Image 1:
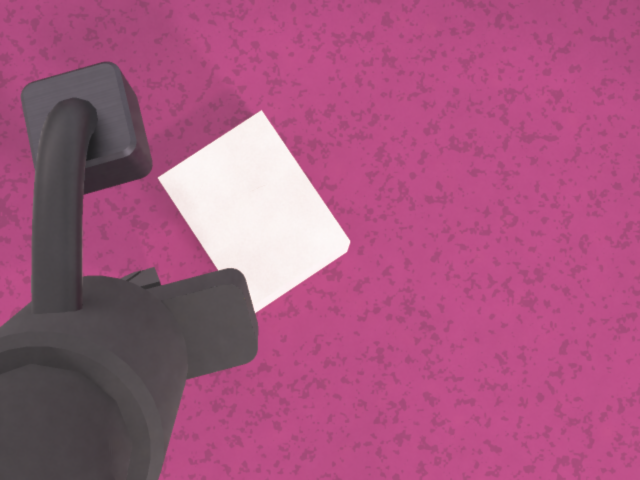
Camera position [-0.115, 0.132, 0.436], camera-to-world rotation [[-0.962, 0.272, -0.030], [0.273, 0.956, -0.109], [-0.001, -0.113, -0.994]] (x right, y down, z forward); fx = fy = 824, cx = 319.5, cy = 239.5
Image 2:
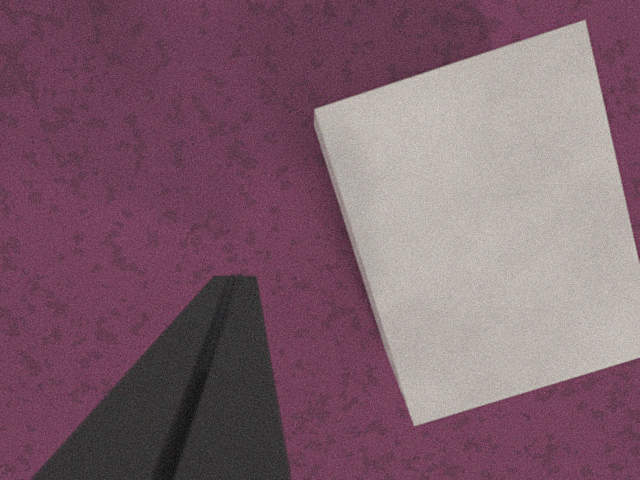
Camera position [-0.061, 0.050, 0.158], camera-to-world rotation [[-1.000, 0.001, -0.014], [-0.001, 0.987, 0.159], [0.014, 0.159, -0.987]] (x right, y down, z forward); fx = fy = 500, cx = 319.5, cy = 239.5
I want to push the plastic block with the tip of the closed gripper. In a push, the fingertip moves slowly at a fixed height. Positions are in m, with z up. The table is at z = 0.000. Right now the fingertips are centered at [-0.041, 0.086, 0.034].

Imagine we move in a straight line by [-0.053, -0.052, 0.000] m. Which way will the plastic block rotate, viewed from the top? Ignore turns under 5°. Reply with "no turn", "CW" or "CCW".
CW
